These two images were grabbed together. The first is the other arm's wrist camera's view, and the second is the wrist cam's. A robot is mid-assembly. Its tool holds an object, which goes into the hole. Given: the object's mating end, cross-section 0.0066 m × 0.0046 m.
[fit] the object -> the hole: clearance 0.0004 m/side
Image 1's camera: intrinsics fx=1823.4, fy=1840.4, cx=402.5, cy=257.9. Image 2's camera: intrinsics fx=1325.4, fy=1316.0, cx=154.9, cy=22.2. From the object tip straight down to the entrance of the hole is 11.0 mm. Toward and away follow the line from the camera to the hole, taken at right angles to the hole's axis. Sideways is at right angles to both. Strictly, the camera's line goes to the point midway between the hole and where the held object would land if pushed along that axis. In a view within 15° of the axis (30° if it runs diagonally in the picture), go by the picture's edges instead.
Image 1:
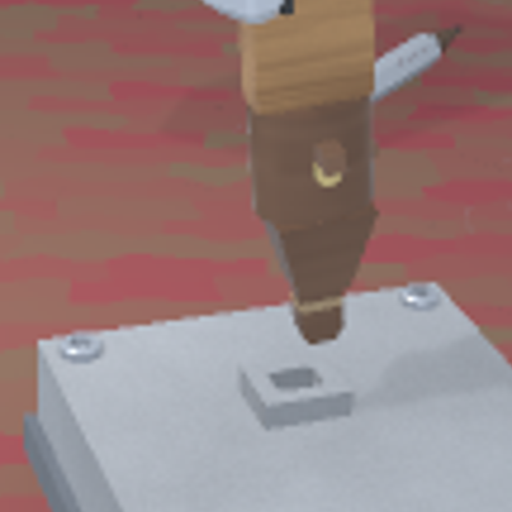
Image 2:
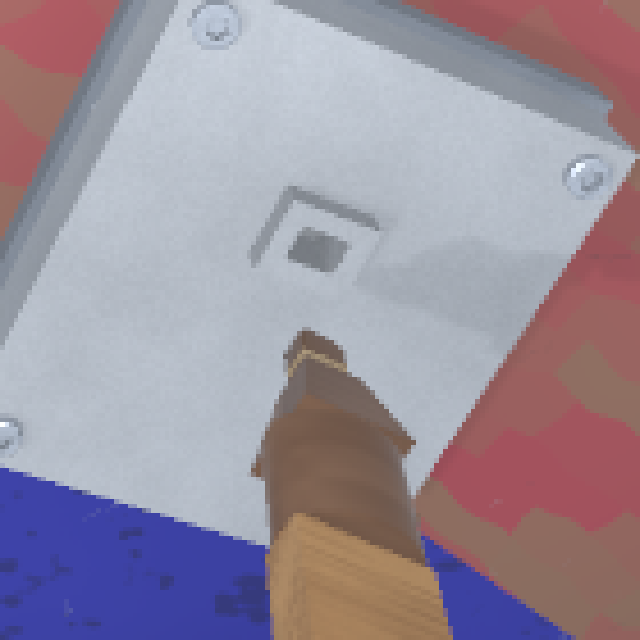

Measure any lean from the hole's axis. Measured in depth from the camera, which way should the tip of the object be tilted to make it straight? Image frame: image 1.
Toward the camera

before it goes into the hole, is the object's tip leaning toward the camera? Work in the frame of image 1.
no

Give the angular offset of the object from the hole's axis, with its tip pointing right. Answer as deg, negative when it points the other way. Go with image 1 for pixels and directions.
5.0

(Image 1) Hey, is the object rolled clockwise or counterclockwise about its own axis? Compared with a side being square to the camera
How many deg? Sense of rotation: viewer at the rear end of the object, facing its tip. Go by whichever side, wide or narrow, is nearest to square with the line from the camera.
Hard to tell from this view: somewhere between 12.0° clockwise and 37.0° counterclockwise. I'd look again from closer, or from another side.

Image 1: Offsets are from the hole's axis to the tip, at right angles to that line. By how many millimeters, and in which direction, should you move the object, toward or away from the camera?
6.6 mm away from the camera
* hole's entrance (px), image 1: (296, 378)
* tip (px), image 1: (319, 337)
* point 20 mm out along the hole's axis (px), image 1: (302, 258)
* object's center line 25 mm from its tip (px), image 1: (312, 183)
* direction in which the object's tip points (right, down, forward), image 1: [0.01, 0.85, 0.52]
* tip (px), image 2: (312, 342)
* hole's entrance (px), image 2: (318, 251)
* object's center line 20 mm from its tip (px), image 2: (329, 444)
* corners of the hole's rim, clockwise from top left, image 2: (303, 226), (351, 244), (332, 276), (285, 258)
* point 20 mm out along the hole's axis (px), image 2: (354, 339)
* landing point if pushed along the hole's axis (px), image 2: (295, 294)
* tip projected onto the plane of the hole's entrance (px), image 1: (315, 402)

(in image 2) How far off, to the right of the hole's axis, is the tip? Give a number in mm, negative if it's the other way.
-5.0
